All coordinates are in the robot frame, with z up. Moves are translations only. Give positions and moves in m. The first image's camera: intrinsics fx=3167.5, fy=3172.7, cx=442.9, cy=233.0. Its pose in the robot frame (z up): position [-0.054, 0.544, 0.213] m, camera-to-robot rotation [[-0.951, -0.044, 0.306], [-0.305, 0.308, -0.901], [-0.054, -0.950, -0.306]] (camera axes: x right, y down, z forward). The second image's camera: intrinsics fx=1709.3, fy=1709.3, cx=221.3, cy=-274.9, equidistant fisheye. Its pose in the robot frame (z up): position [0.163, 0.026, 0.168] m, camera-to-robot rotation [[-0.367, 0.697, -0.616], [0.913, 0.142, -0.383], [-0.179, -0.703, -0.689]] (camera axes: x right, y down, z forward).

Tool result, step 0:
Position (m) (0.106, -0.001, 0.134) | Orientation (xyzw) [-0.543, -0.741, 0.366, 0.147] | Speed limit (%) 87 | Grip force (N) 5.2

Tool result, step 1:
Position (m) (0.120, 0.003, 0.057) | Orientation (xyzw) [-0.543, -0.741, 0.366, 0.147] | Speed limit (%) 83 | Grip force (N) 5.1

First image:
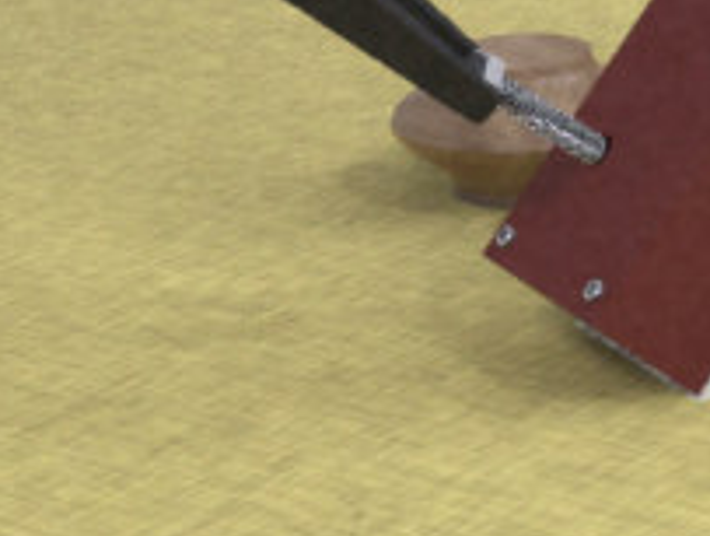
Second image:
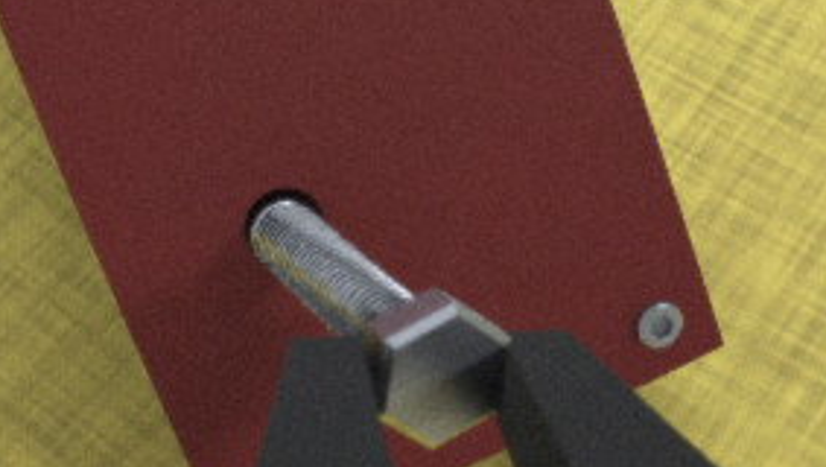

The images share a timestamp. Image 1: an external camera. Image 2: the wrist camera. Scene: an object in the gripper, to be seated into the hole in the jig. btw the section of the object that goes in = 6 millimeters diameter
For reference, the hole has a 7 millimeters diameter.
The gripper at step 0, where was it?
(0.106, -0.001, 0.134)
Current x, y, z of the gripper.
(0.120, 0.003, 0.057)
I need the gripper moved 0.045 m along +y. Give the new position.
(0.120, 0.048, 0.057)
